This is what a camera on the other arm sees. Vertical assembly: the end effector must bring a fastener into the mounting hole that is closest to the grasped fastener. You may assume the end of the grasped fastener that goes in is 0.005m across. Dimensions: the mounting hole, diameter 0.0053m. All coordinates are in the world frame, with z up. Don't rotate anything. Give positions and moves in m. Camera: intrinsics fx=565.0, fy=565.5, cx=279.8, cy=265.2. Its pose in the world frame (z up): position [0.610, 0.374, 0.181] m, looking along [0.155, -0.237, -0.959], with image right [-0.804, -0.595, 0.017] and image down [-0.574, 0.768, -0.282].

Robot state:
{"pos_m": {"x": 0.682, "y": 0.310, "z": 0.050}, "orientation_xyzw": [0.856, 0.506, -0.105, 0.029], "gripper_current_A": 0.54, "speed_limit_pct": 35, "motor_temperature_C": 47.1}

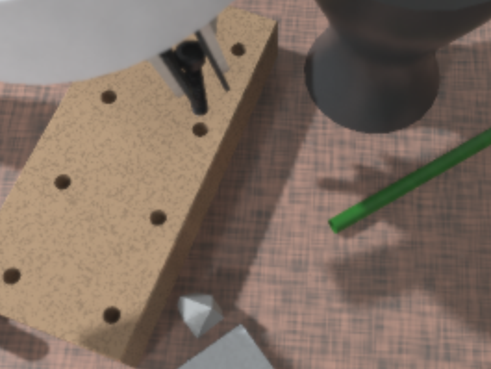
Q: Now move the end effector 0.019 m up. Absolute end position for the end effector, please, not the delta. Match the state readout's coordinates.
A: {"x": 0.682, "y": 0.310, "z": 0.069}

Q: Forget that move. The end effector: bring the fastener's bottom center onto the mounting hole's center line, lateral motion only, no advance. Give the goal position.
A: {"x": 0.684, "y": 0.310, "z": 0.050}
